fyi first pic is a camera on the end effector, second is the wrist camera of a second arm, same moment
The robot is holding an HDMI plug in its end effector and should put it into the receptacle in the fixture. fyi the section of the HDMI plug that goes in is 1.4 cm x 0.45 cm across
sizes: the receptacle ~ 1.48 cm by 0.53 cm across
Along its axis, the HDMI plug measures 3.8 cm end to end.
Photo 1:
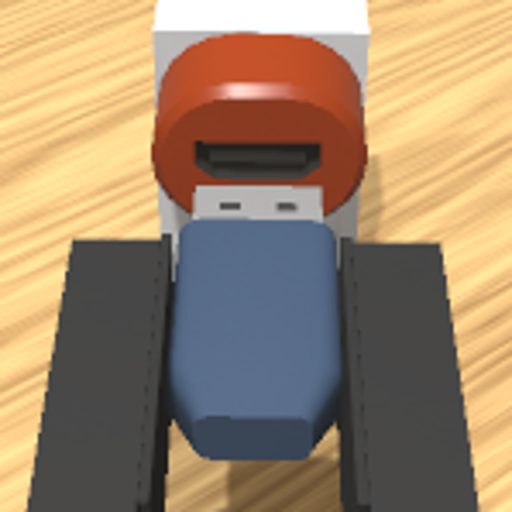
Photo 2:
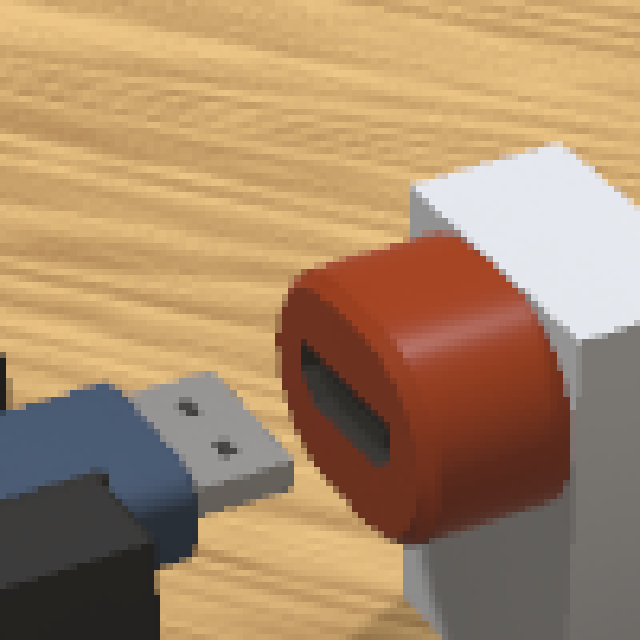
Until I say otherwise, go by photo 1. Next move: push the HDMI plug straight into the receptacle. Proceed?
Yes. It's lined up and straight, so guide it straight in.
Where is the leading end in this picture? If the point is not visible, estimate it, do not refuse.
(258,201)
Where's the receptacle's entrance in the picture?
(257,161)
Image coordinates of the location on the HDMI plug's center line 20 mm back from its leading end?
(255,314)
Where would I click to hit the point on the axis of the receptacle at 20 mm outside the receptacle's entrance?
(255,265)
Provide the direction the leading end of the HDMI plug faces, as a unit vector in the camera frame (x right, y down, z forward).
[0.00, -0.63, 0.78]
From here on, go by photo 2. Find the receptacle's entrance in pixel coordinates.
(344,408)
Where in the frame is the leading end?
(255,436)
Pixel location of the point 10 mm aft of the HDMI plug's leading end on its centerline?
(141,470)
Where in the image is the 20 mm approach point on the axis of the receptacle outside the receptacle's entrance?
(118,476)
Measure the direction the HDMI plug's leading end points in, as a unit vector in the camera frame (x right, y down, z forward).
[0.92, -0.25, 0.31]
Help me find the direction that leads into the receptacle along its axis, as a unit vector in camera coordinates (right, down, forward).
[0.92, -0.25, 0.31]
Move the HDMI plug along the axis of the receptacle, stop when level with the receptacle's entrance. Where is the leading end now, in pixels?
(345,409)
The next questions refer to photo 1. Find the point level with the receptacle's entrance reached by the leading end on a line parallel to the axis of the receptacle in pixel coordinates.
(258,161)
